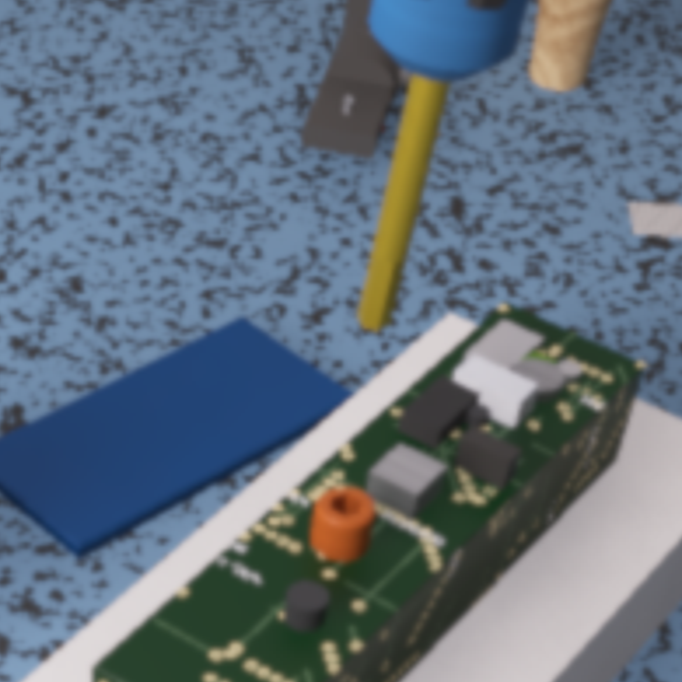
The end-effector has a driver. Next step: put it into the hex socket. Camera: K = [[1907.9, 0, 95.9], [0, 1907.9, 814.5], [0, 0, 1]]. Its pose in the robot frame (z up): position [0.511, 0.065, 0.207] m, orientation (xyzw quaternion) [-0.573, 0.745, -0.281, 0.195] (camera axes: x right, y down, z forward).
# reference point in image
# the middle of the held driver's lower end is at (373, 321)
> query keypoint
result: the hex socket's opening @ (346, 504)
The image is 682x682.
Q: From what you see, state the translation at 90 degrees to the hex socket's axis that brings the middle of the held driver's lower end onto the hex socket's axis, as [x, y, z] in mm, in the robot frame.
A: [-5.5, 2.2, 0.0]

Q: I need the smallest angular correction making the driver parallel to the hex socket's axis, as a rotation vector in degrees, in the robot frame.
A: [-2, 2, 0]

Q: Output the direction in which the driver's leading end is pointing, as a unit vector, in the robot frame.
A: [0.04, 0.04, -1.00]

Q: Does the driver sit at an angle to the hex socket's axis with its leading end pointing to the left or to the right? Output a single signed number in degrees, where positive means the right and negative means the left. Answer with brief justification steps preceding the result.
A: Leading end at (373, 321)
30 mm back along its center line: (428, 94)
If it were straight, that would be at (412, 89)
The difference has a component of 15.7 px to the right
At about 9.28 px/mm, that's 15.7 / 9.28 = 1.7 mm
Its rear end leans asin(1.7 / 30) = 3° that way, so its leading end points to the left
Final answer: -3

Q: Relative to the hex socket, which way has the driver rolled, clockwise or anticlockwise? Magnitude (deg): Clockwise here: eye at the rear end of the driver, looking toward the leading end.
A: Can't tell exactly from this view: somewhere between 4° clockwise and 33° anticlockwise. I'd look again from closer, or from another side.

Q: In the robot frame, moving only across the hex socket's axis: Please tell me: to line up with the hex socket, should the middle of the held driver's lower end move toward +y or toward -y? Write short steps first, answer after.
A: Move to the right ≈ 0.5 mm, along [-0.45, -0.89, 0.00]
Move further from the camera ≈ -5.9 mm, along [0.89, -0.45, 0.00]
y: 0.5 × -0.89 + -5.9 × -0.45 = 2.2 mm
Final answer: +y

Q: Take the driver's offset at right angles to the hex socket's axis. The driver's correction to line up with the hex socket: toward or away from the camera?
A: Toward

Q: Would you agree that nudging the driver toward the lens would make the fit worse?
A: No

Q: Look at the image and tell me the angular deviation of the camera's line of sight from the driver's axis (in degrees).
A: 54

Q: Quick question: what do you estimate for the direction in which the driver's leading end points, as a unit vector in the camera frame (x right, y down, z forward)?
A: [-0.08, 0.62, 0.78]

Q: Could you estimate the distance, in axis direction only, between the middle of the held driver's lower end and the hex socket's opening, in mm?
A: 23.7

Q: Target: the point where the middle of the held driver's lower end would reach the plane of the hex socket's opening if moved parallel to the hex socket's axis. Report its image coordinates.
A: (347, 474)

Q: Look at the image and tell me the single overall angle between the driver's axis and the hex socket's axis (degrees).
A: 3
